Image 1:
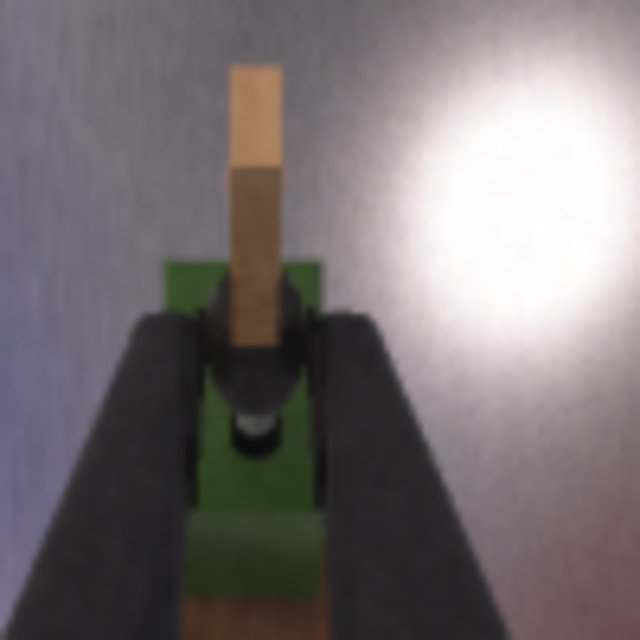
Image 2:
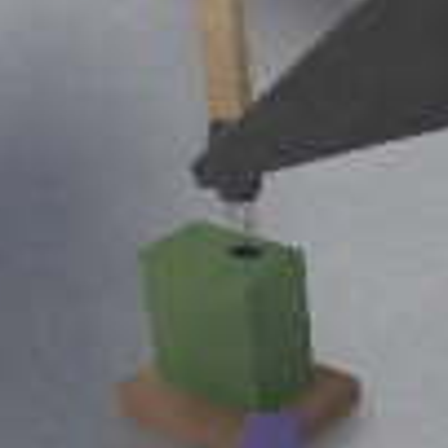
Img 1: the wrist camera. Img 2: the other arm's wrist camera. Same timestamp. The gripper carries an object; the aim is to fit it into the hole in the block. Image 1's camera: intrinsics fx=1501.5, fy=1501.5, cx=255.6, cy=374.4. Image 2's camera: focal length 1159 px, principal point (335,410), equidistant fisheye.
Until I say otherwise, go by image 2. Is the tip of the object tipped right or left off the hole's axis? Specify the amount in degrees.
0 degrees
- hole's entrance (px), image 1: (256,427)
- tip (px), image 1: (256,407)
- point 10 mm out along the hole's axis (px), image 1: (256,393)
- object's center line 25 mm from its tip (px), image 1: (256,309)
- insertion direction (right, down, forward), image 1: [0.00, 0.42, 0.91]
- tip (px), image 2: (242,228)
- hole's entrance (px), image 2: (245,251)
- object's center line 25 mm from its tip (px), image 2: (232,126)
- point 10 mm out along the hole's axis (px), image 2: (241,212)
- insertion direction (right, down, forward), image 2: [0.06, 0.82, 0.56]
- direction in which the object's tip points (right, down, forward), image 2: [0.06, 0.82, 0.56]
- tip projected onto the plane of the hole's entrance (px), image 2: (245,251)
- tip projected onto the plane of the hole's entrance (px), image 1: (256,427)
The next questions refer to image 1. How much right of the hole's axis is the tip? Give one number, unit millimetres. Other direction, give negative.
0.0
